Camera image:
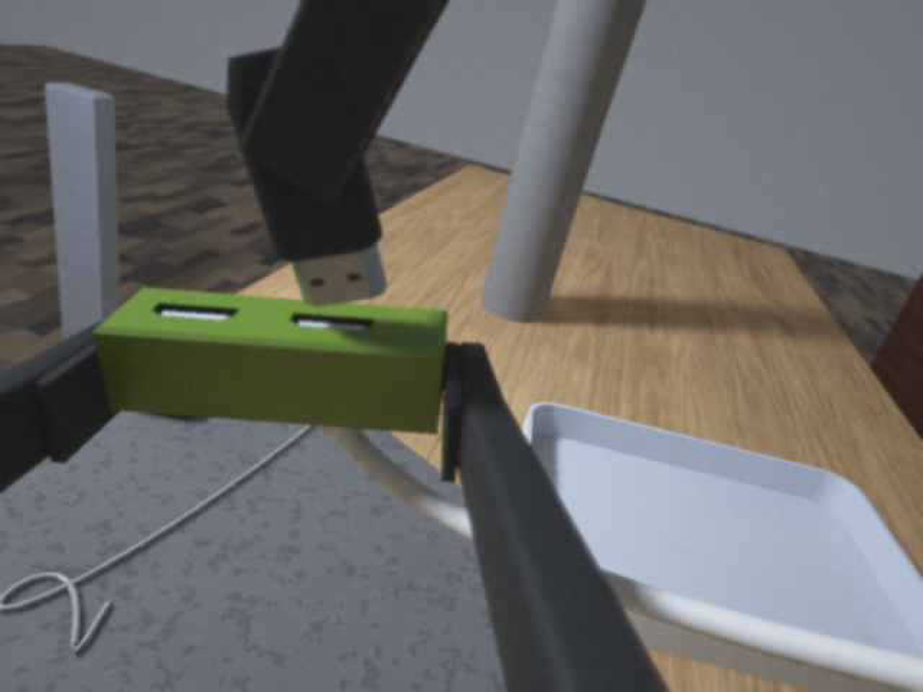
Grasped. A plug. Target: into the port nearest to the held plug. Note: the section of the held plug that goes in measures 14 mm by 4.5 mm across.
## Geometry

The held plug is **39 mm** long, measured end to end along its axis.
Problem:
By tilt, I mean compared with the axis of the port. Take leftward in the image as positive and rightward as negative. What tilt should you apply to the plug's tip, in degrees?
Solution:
13°

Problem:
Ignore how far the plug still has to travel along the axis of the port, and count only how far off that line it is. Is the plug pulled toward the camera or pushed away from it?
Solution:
pulled

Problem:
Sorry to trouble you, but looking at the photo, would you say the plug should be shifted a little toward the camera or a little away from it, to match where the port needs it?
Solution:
away

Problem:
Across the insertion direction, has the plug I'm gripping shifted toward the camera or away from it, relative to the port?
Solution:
It has shifted toward the camera.

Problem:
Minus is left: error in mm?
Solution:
2 mm
